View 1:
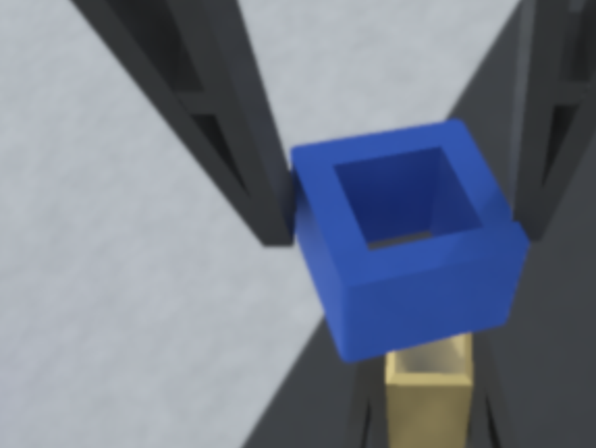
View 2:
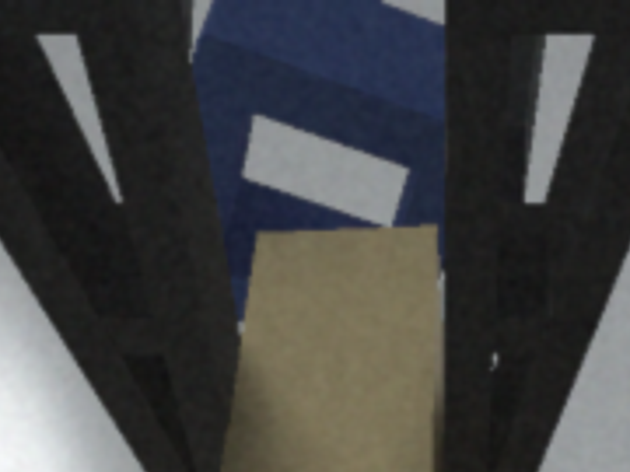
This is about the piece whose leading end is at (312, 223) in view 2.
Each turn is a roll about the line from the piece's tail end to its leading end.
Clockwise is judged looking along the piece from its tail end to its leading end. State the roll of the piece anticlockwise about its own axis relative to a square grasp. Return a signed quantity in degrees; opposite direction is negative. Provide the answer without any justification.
+20
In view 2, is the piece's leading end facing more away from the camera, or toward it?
Toward
